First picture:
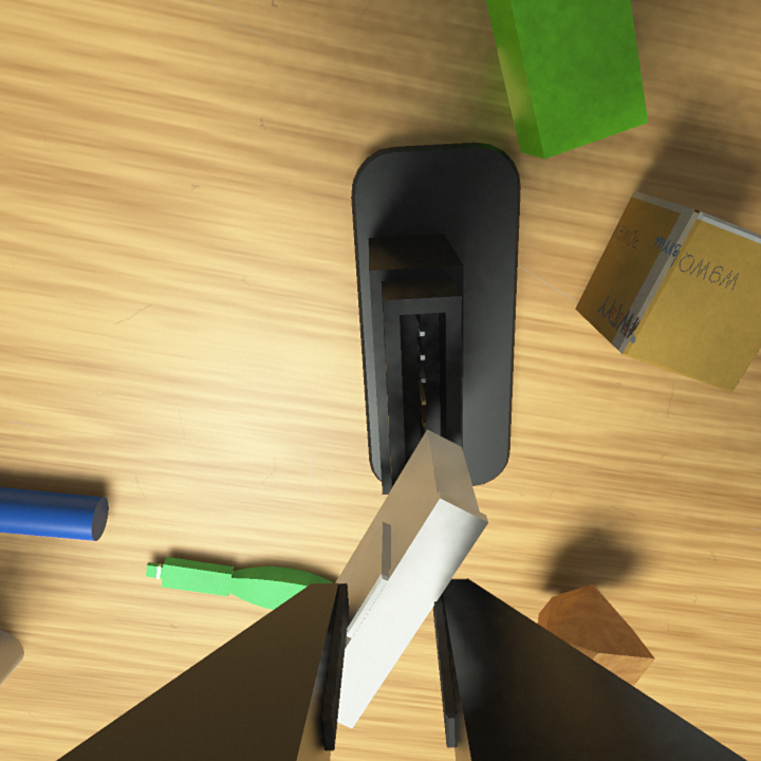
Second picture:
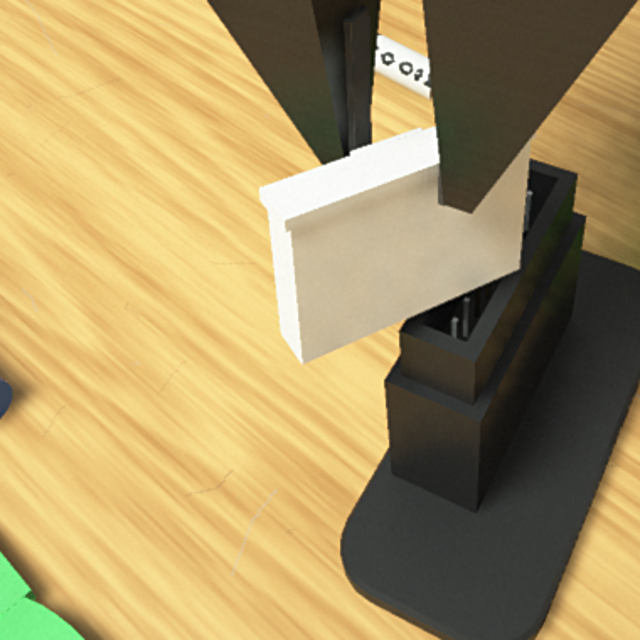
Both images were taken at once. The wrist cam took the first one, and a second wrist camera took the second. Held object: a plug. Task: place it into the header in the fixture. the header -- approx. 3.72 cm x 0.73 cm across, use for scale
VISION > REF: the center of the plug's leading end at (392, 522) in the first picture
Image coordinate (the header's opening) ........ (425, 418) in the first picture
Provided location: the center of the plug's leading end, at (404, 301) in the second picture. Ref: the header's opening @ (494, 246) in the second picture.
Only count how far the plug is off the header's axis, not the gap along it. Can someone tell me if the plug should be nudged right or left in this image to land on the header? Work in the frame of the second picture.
It should be nudged right.

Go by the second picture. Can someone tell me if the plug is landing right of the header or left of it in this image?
It's landing left of it.

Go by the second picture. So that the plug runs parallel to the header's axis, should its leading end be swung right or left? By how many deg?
1 deg right

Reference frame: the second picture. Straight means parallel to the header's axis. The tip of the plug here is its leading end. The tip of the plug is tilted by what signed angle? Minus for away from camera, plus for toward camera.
+8°

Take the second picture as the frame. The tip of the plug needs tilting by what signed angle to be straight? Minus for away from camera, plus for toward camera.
-8°

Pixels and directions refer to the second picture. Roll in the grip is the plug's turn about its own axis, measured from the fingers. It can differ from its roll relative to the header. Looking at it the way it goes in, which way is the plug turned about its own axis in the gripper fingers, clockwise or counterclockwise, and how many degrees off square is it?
31° clockwise

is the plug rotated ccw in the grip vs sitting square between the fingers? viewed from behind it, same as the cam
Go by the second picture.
no

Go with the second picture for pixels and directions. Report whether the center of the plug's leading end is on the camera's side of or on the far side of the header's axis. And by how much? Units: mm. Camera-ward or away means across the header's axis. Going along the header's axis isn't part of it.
14 mm to the camera's side

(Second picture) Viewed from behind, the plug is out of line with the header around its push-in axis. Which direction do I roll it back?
Counterclockwise
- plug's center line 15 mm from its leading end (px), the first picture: (393, 571)
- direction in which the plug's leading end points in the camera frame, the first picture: [0.02, -0.29, 0.96]
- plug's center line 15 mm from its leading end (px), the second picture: (404, 223)
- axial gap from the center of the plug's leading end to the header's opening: 4 mm
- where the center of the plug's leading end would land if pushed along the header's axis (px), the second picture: (405, 316)
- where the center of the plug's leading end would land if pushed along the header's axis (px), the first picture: (392, 509)
